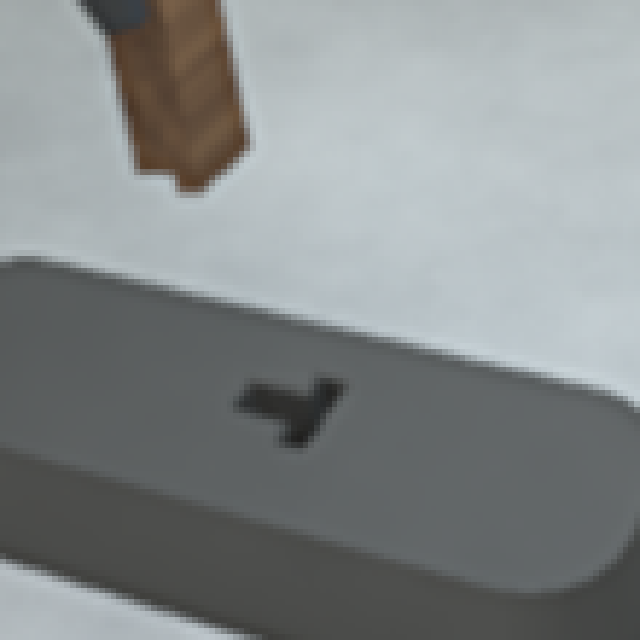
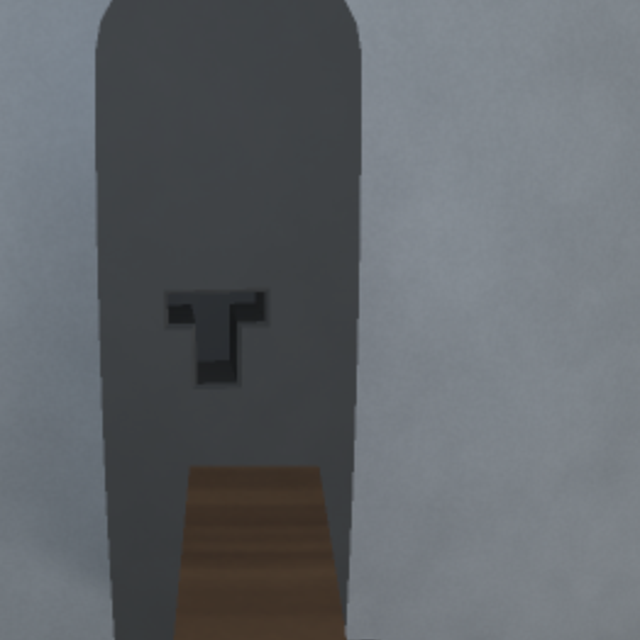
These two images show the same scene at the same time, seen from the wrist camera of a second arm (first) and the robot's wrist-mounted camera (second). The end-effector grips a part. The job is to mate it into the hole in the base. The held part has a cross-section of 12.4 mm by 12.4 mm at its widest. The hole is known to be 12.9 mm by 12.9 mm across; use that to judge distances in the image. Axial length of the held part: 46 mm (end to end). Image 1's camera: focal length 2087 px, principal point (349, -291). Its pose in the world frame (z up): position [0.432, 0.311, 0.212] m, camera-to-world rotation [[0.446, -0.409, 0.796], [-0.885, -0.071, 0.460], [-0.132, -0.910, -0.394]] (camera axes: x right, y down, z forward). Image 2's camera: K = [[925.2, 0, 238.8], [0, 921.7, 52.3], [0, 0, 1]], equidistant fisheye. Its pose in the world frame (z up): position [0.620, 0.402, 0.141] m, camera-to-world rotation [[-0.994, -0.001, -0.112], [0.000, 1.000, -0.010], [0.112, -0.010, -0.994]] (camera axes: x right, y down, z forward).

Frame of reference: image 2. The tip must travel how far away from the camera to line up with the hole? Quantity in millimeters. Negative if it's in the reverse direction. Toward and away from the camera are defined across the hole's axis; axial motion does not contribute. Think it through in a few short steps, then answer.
Image 2: tip at (253, 517), hole at (217, 340)
Image 1: tip at (186, 167), hole at (283, 402)
Let g be the gap along the axis, d the offset away from image 2's camera, and s the offset to the right in image 2
s ≈ -1.7 mm
In image 2 it looks 18.5 mm out along the axis: 0.31 g + 0.95 d + 0.02 s = 18.5
In image 1 it looks 30.2 mm out along the axis: 0.75 g + 0.24 d - 0.61 s = 30.2
Solving: g = 36.4 mm, d = 7.6 mm
=> -7.6
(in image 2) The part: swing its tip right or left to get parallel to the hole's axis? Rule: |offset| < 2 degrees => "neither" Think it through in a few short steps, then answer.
Tip at (253, 517)
10 mm back along its center line: (255, 577)
If it were straight, that would be at (267, 568)
The difference has a component of 14.9 px left
At about 11.23 px/mm, that's 14.9 / 11.23 = 1.3 mm
Its back end leans asin(1.3 / 10) = 7° that way, so its tip points right
=> left
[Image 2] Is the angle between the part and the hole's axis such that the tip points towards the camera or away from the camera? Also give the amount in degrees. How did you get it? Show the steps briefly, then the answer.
If it were straight, the part would be seen about 29° from end-on
It's seen about 34° from end-on
Its back end leans 34 - 29 = 5° away from the camera, so its tip points towards the camera
=> 5 degrees towards
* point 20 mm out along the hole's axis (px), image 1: (260, 280)
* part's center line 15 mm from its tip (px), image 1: (162, 59)
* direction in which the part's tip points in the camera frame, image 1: [0.18, 0.95, 0.25]
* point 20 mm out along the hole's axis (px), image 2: (232, 391)
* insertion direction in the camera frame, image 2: [-0.11, 0.01, 0.99]
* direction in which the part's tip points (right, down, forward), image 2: [0.00, -0.10, 1.00]
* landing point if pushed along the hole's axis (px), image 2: (219, 394)
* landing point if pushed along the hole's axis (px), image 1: (230, 390)
